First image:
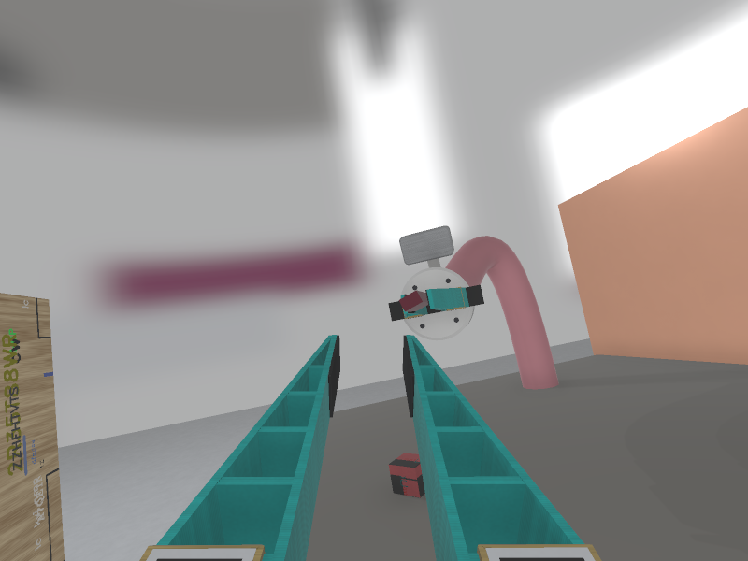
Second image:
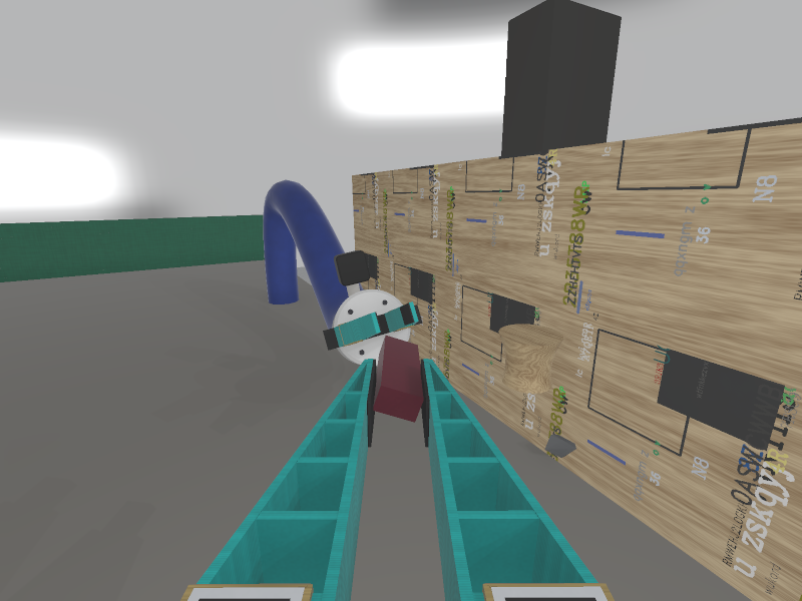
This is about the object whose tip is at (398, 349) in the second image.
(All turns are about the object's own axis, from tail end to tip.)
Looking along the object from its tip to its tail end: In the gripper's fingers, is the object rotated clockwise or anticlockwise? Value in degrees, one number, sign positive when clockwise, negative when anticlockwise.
-18

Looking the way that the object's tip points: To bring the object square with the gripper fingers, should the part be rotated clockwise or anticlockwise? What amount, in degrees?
Anticlockwise, 18 degrees

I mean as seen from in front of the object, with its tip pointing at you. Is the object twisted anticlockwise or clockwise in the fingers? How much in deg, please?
Anticlockwise, 18 degrees
